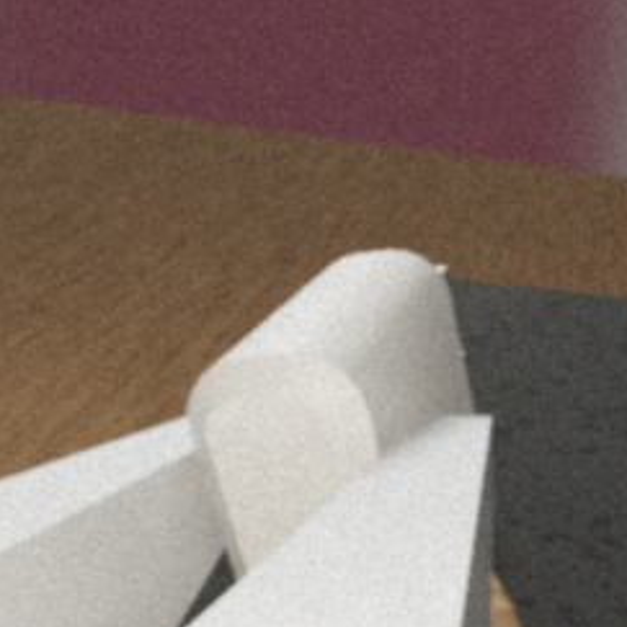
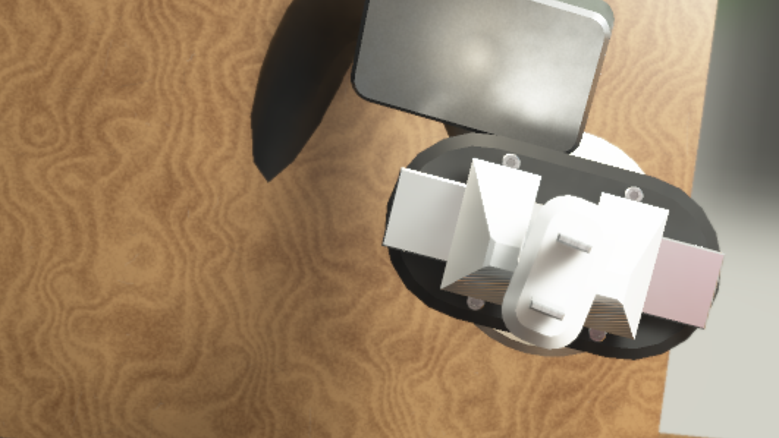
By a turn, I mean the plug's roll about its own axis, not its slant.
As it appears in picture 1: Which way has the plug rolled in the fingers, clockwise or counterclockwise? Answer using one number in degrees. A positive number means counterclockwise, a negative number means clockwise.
7
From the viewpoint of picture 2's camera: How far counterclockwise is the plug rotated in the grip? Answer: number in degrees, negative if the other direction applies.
-7
